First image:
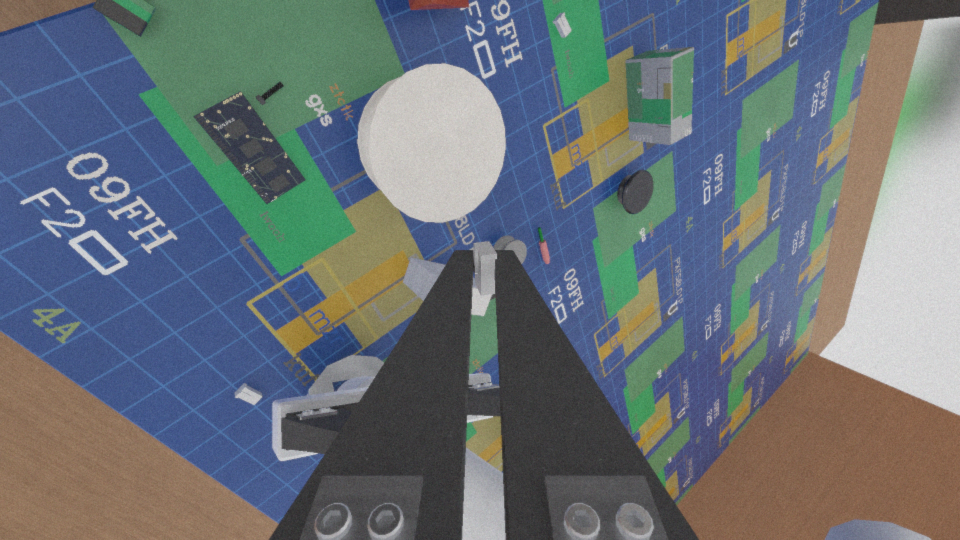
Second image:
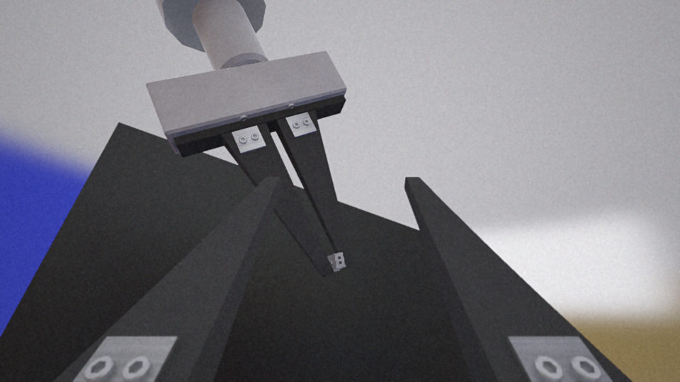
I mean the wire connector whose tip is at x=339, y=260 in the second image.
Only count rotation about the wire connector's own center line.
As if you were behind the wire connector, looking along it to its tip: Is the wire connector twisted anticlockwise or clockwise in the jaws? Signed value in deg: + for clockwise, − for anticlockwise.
-15
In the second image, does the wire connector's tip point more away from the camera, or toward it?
Toward
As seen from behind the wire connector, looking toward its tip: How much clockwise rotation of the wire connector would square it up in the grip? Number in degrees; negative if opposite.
+15
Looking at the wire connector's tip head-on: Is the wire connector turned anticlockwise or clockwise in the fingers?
Clockwise
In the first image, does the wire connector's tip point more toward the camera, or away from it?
Away
